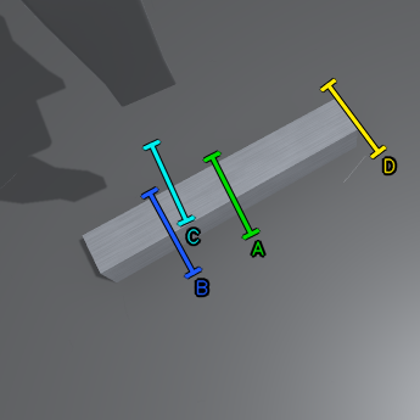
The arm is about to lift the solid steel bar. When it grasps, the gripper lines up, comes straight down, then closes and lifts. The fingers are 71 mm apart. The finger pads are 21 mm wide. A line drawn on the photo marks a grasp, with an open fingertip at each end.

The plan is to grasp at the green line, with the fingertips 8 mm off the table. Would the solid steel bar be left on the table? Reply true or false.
false
